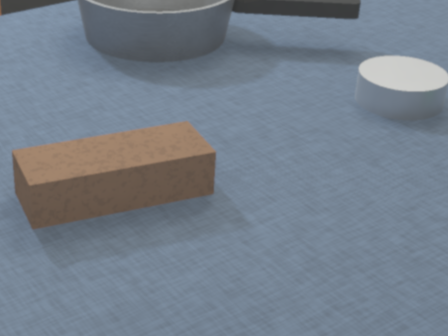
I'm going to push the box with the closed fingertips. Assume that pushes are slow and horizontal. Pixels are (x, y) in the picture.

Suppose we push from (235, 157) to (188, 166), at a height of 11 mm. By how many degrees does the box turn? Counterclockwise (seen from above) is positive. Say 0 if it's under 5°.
0
